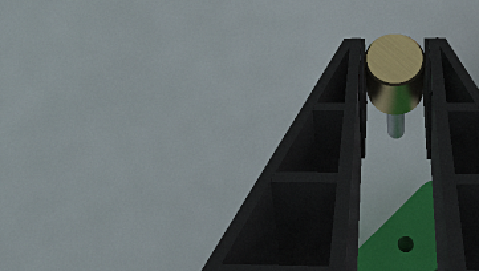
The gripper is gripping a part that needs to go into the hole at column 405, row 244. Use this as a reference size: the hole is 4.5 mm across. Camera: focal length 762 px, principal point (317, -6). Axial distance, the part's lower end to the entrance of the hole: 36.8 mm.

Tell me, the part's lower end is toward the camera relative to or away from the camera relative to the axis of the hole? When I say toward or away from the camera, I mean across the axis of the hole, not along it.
away
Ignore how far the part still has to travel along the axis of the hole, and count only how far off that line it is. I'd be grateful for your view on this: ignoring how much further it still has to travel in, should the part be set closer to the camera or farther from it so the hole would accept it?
closer
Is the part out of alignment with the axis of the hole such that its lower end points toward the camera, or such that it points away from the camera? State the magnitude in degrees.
away, 2°
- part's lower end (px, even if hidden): (395, 131)
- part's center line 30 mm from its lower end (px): (394, 75)
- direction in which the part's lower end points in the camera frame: [0.09, 0.56, 0.83]
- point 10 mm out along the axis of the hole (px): (405, 232)
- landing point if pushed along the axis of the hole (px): (398, 188)
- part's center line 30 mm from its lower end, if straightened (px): (393, 70)
